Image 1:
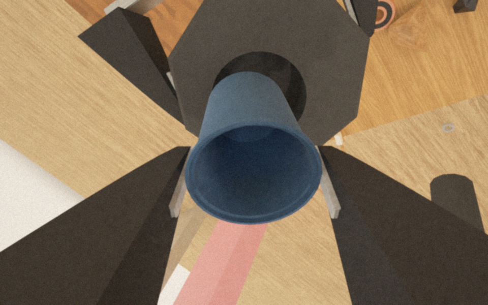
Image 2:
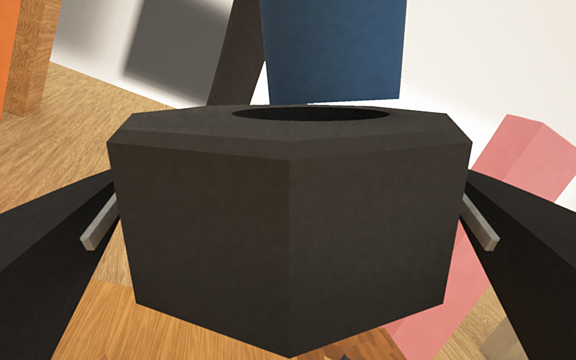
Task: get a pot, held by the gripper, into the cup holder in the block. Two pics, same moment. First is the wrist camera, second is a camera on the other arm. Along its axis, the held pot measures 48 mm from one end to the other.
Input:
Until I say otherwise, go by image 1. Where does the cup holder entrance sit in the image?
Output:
(258, 101)
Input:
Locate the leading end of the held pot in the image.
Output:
(246, 110)
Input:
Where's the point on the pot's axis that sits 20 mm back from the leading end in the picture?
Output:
(248, 133)
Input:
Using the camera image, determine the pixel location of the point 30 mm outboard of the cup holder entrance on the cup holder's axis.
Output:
(259, 133)
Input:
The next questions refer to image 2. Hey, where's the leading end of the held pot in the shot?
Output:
(332, 102)
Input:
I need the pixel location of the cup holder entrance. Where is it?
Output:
(309, 112)
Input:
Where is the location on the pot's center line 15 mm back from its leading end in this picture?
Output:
(331, 45)
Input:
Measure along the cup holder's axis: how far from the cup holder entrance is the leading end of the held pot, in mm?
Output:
2.6 mm
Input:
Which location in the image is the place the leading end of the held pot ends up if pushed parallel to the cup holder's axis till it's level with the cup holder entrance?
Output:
(331, 112)
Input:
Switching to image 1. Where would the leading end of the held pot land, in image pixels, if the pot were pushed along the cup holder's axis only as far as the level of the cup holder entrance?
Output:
(246, 107)
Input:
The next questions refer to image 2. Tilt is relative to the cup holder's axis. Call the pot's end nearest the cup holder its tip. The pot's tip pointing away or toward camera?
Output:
toward
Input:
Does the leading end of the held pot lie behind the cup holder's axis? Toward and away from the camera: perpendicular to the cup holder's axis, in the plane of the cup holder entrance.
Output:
yes
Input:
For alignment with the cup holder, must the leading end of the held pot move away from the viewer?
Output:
no
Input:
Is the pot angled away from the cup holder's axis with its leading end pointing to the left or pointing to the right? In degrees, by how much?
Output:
3° right
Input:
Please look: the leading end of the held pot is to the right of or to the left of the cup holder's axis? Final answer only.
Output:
right
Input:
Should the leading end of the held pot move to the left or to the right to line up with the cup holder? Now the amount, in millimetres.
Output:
6.4 mm left
